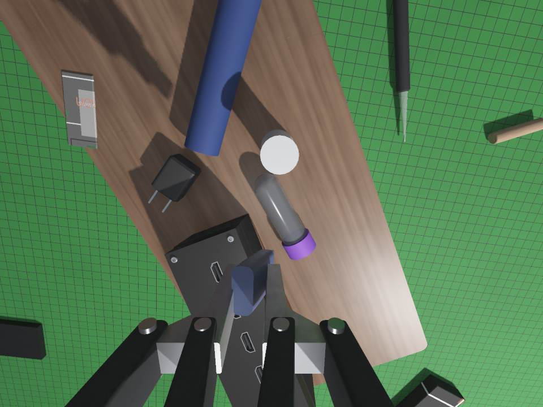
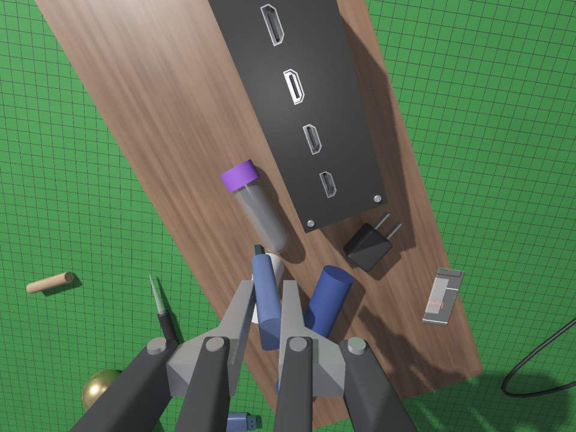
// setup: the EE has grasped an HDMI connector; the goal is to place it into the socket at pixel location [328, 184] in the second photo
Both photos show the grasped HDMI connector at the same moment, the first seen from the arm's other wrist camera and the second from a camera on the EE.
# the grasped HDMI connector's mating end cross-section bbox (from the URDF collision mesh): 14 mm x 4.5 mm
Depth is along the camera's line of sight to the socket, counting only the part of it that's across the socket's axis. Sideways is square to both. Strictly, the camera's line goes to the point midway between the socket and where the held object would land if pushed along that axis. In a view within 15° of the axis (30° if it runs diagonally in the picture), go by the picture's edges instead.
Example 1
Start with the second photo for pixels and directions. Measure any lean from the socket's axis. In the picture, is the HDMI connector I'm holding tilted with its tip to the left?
Yes
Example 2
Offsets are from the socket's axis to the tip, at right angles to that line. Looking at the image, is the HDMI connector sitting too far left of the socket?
Yes
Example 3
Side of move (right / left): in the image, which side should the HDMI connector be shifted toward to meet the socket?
Right
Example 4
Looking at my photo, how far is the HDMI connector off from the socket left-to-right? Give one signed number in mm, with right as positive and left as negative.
-42 mm
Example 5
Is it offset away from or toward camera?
Away
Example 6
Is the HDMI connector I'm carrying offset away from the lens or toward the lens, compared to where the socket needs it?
It's offset away from the lens.
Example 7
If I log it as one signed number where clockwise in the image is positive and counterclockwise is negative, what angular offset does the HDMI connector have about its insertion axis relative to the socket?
21°
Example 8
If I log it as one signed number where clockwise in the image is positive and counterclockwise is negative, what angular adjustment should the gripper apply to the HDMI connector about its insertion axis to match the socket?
-21°
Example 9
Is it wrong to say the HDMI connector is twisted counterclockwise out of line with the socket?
Yes
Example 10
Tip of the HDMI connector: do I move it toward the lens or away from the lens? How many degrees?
Away from the lens, 9°
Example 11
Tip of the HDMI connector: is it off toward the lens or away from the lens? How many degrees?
Toward the lens, 9°
